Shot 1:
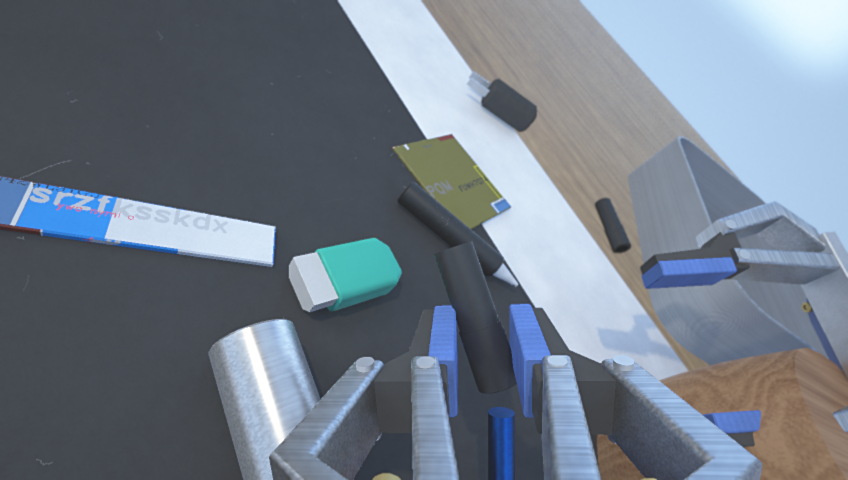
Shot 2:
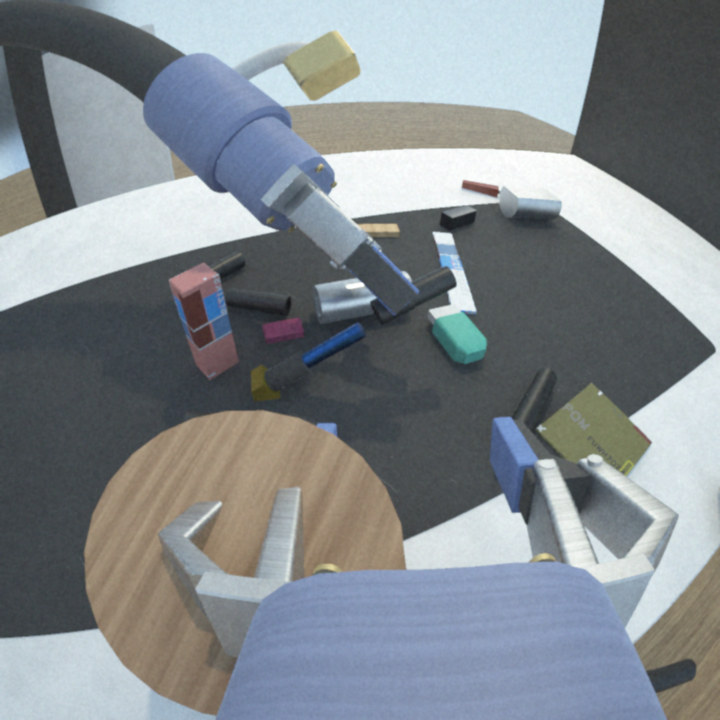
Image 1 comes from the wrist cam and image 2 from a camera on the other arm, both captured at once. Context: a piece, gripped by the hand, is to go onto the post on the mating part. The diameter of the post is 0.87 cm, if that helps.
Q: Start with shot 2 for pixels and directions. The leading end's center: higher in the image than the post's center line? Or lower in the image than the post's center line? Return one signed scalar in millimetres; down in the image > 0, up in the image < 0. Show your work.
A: Leading end at (376, 313), post at (362, 329)
Gap along the axis ≈ 10.8 mm
Pushed straight on, it lands at (358, 323)
Its miss has a component of 7.7 px up in the image
Scale that way ≈ 1.88 px/mm
Offset = 7.7 / 1.88 = 4.1 mm
So: -4.1
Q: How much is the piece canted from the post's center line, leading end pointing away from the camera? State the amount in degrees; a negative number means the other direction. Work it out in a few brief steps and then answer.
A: If it were straight, the piece would be seen about 81° from end-on
It's seen about 100° from end-on
Its rear end leans 100 - 81 = 19° farther from the camera, so its leading end points closer to the camera
So: -19
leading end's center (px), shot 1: (499, 384)
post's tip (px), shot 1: (501, 412)
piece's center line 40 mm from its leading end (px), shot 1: (459, 266)
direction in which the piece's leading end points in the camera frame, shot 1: [0.32, 0.95, -0.07]
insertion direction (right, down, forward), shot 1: [0.00, 1.00, 0.01]
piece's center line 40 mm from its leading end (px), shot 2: (440, 281)
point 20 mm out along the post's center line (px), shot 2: (394, 311)
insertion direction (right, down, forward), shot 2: [-0.85, 0.46, 0.25]
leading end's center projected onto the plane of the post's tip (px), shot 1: (499, 417)
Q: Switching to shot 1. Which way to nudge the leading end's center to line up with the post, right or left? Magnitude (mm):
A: right, 0.5 mm
